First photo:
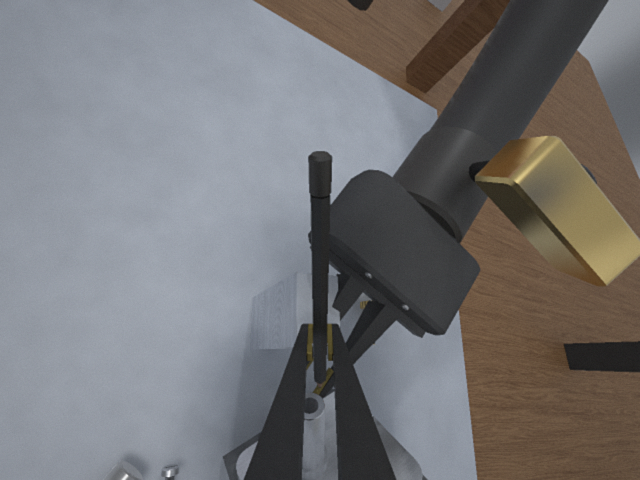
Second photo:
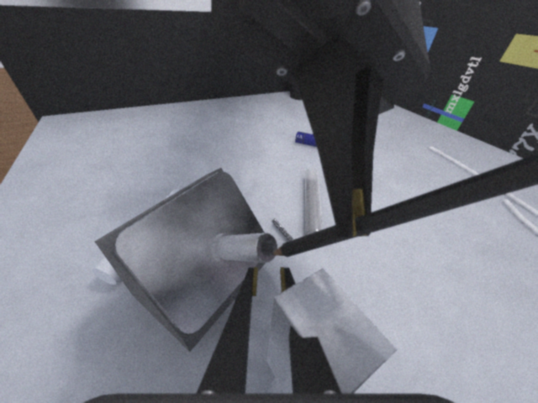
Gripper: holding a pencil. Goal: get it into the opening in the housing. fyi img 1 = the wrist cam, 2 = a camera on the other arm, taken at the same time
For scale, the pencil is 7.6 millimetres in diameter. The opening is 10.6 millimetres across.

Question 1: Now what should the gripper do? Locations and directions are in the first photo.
Tilt the pencil's back end 13° away from the viewer, pivoting on its leading end. Shift the pencil 6.1 mm to the left and 3.3 mm toward the viewer. Then push it straight in.
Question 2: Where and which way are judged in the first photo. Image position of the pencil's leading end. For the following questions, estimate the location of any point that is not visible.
[319, 387]
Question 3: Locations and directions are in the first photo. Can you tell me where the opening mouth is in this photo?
[309, 405]
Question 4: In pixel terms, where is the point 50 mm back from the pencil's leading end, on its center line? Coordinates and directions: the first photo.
[319, 334]
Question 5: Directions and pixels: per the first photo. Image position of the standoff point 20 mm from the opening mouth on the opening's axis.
[309, 380]
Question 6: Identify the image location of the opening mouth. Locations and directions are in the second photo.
[267, 247]
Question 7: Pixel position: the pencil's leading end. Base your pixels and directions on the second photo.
[272, 254]
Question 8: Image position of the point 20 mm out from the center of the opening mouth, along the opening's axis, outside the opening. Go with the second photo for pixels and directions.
[291, 247]
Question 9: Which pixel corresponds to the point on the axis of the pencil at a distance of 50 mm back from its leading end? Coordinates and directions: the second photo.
[350, 229]
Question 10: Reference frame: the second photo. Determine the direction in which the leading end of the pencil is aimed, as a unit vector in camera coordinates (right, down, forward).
[-0.64, 0.36, 0.67]
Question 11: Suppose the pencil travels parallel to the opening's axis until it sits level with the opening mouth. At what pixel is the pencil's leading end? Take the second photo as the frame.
[260, 254]
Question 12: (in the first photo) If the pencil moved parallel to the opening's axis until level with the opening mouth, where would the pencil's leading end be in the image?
[319, 400]
